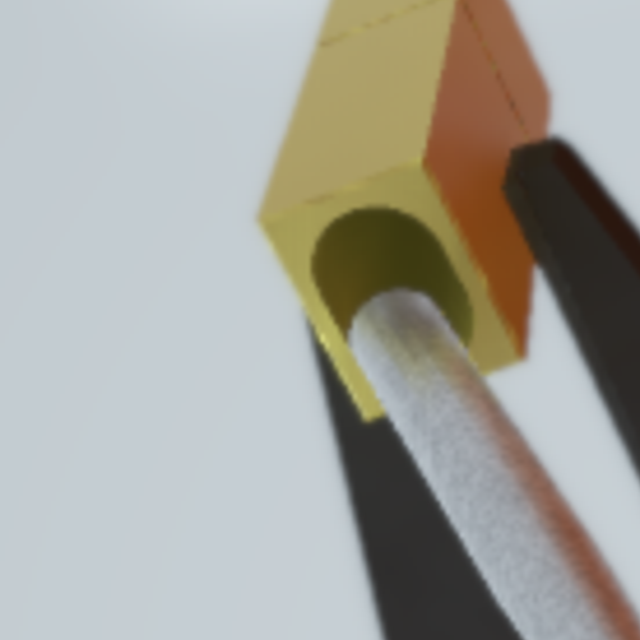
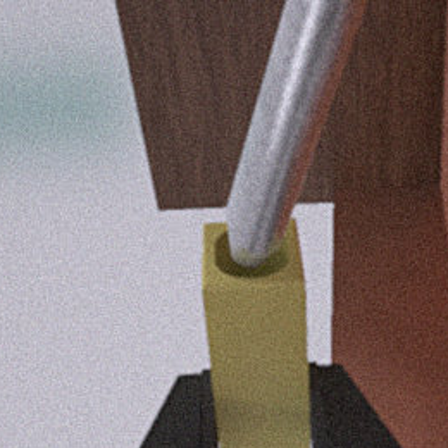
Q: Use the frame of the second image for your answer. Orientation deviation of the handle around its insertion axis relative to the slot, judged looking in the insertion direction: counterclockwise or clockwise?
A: counterclockwise
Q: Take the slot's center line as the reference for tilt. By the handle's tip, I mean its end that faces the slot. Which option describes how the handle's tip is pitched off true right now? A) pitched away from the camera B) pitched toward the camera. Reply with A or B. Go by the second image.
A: A
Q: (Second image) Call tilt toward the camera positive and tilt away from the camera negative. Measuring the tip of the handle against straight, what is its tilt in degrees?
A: -7°
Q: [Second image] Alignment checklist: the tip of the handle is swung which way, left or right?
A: left
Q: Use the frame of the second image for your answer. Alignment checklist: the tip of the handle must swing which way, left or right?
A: right
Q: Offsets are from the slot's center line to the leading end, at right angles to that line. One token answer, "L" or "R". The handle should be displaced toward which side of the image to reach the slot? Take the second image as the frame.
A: R
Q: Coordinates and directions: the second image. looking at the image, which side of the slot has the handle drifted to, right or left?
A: left
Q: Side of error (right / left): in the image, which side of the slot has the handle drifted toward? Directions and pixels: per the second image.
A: Left
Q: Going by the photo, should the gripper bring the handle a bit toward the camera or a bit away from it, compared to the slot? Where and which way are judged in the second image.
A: A bit away from the camera, 2.4 mm.
